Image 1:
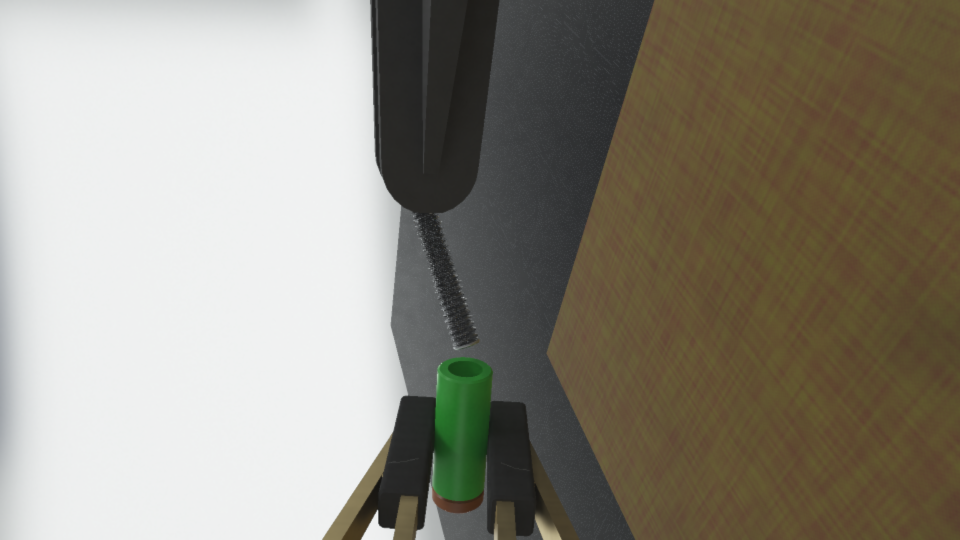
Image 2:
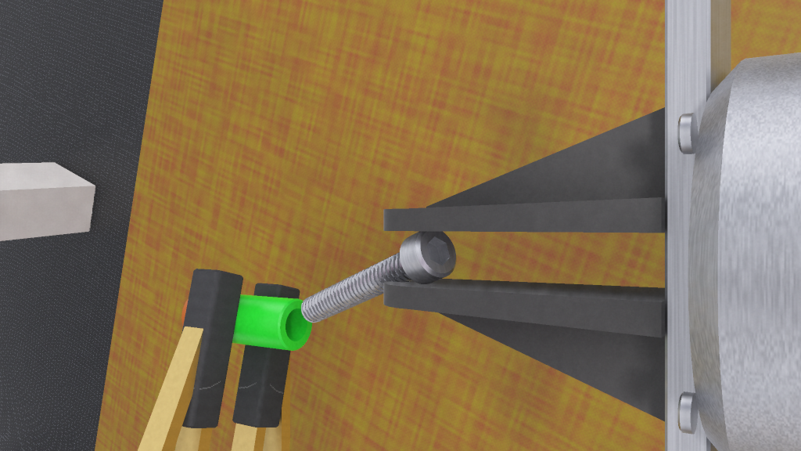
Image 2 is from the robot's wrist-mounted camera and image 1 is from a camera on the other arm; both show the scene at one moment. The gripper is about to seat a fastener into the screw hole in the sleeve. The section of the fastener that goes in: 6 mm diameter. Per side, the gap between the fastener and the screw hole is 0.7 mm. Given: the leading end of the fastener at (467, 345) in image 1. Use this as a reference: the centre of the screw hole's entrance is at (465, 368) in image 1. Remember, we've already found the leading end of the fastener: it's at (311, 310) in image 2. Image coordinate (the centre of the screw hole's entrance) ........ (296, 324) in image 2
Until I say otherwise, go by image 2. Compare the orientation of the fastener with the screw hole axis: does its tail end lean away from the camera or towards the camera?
towards

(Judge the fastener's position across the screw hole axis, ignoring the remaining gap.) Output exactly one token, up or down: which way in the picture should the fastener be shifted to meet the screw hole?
down

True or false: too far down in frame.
False

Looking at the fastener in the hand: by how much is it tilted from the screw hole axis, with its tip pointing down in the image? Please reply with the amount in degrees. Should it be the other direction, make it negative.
16
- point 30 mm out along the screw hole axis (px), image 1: (473, 229)
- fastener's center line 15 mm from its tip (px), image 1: (445, 277)
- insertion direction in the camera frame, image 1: [-0.06, 0.95, 0.32]
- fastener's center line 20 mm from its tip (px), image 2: (361, 286)
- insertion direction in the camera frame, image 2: [-0.84, 0.00, 0.54]
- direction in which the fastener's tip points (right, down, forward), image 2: [-0.60, 0.32, 0.73]
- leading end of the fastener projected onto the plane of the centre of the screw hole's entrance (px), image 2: (299, 309)
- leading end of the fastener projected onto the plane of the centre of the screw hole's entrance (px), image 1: (466, 361)

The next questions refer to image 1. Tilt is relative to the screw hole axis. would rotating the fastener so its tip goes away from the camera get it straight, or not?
yes

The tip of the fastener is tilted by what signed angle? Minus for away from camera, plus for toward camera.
+15°
